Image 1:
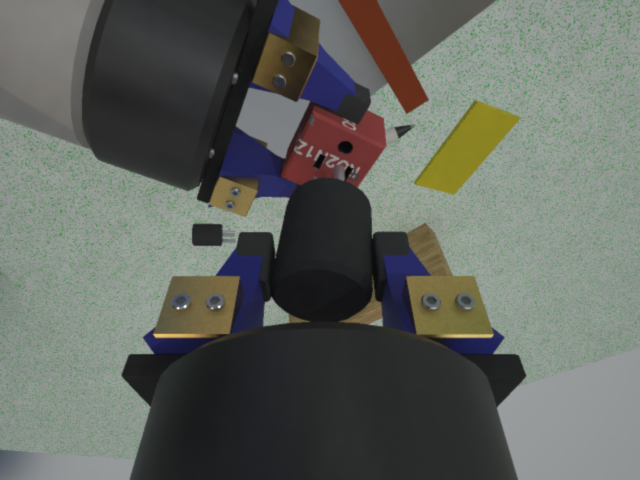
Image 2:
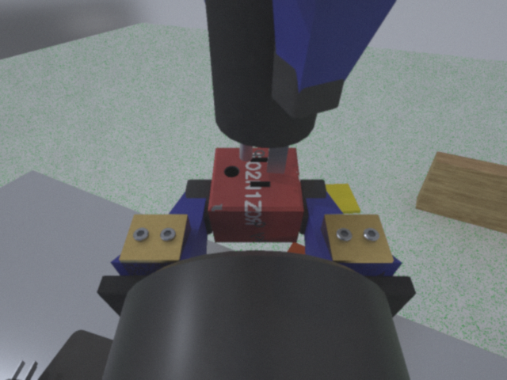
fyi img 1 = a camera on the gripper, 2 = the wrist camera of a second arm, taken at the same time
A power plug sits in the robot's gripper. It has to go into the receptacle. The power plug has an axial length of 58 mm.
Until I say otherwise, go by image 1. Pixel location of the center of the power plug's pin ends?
[331, 179]
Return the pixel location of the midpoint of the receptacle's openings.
[338, 158]
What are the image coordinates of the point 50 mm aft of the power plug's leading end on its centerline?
[321, 276]
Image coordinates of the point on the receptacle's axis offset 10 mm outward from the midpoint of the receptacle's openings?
[337, 172]
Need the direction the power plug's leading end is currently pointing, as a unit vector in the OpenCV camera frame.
[0.08, -0.73, 0.68]
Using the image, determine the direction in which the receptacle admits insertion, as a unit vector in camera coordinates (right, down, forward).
[0.07, -0.70, 0.71]
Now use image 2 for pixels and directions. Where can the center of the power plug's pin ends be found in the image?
[261, 158]
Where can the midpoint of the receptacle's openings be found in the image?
[246, 171]
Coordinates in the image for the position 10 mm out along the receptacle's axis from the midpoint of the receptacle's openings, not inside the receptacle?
[246, 153]
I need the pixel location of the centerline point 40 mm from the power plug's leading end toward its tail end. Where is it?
[269, 53]
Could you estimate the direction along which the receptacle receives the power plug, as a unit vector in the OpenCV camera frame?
[0.01, 0.62, 0.78]
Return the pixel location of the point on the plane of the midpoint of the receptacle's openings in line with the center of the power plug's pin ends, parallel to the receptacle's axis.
[261, 171]
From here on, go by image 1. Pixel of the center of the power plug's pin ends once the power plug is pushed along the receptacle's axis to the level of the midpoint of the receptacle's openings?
[332, 169]
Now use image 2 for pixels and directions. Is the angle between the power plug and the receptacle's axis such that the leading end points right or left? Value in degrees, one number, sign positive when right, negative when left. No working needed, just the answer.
-2
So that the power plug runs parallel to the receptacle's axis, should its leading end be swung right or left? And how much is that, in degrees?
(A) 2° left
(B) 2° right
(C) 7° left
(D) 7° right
B
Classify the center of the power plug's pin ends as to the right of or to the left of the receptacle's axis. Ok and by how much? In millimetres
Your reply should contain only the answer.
Right, 6 mm
